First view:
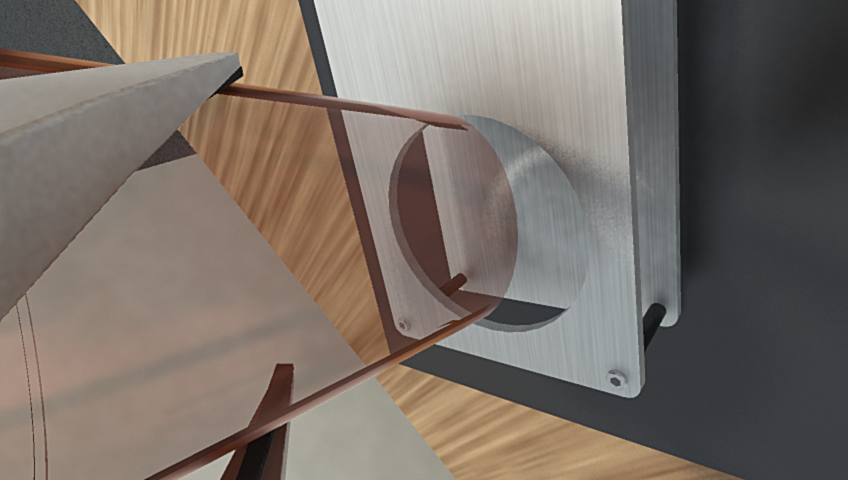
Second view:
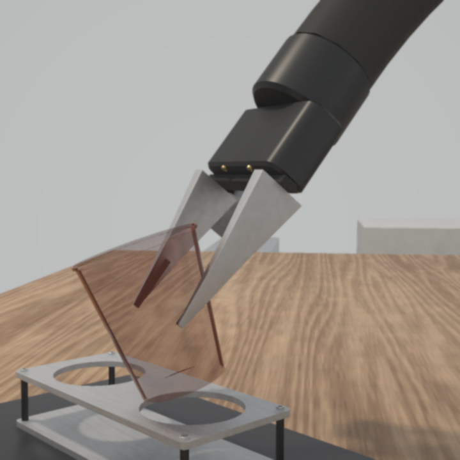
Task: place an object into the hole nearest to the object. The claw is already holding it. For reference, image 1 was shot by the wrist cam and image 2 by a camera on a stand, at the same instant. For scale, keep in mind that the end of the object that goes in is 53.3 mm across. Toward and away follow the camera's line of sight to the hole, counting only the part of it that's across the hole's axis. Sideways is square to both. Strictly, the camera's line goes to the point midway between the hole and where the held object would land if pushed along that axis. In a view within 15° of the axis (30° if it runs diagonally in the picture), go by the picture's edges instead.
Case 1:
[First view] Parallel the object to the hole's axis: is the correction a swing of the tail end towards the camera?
yes

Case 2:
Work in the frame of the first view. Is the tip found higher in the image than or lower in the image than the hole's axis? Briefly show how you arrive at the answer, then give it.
Tip at (441, 221), hole at (475, 231)
Gap along the axis ≈ 13.3 mm
Pushed straight in, it lands at (470, 203)
Its miss has a component of 26.0 px up in the image
Scale that way ≈ 3.61 px/mm
Offset = 26.0 / 3.61 = 7.2 mm
So: higher

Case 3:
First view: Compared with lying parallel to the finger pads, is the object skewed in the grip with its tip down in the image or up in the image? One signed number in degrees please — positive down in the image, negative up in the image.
8

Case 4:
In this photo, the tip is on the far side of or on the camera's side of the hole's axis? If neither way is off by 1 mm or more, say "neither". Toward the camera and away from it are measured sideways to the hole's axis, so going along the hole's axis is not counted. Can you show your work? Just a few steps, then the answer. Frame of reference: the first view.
The first view: tip at (441, 221), hole at (475, 231)
The second view: tip at (183, 382), hole at (192, 406)
Let g be the gap along the axis, d the offset away from the first view's camera, and s the offset downward in the first view
s ≈ -7.2 mm
In the first view it looks 5.5 mm out along the axis: 0.66 g + 0.75 d + 0.03 s = 5.5
In the second view it looks 14.6 mm out along the axis: 0.95 g - 0.29 d - 0.11 s = 14.6
Solving: g = 13.3 mm, d = -4.1 mm
So: camera's side
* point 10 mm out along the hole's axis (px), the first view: (454, 245)
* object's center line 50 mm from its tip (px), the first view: (241, 256)
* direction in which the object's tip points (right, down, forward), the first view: [0.82, -0.16, 0.55]
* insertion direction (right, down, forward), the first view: [0.62, -0.39, 0.68]
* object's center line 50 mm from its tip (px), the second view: (156, 306)
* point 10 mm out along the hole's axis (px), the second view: (192, 390)
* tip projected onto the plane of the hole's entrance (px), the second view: (183, 403)
